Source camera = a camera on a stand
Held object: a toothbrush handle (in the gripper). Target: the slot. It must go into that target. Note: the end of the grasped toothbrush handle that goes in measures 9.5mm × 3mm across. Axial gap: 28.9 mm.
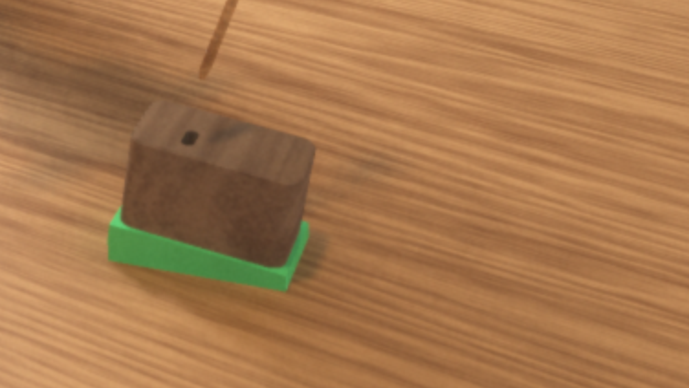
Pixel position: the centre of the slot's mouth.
(190, 138)

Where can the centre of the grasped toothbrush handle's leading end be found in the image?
(201, 78)

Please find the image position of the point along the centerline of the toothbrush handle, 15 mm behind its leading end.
(215, 43)

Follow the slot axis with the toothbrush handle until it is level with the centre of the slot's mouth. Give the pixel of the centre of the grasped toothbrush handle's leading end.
(191, 140)

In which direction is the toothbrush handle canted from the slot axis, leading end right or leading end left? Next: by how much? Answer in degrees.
13° left

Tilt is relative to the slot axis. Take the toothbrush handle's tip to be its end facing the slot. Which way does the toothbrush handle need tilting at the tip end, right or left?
Right

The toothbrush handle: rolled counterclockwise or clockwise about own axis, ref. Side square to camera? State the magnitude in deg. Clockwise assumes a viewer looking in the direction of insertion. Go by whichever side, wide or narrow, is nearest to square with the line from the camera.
Can't tell exactly from this view: probably between 34° clockwise and 1° counterclockwise. I'd look again from closer, or from another side.

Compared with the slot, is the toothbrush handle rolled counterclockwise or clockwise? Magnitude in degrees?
Can't tell exactly from this view: somewhere between 31° clockwise and 4° counterclockwise. A closer look or another angle would help.

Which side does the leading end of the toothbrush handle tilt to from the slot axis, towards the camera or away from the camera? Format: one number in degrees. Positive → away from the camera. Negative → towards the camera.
-21

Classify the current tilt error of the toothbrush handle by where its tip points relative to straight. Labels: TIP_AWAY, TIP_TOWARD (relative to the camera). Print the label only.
TIP_TOWARD
